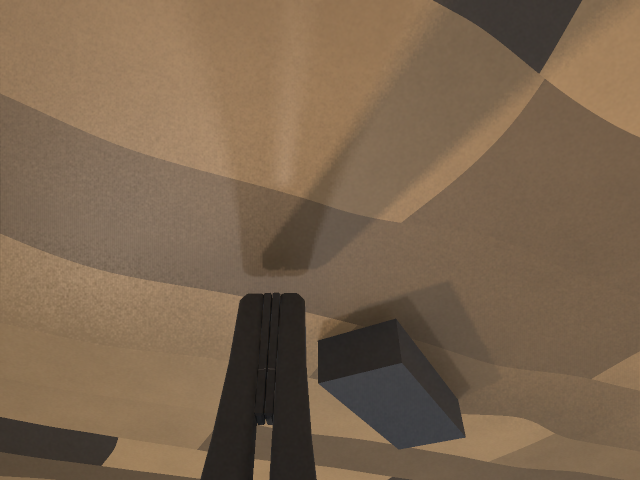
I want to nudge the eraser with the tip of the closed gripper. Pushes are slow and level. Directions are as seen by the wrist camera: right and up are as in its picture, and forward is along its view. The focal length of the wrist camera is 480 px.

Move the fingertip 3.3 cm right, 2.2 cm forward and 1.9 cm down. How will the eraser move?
It slides, and turns clockwise by about 20° (seen from above).

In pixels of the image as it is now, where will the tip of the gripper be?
(407, 361)

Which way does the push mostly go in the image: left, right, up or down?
right

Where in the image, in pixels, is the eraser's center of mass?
(397, 392)

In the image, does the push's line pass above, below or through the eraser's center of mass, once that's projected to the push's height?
Above it
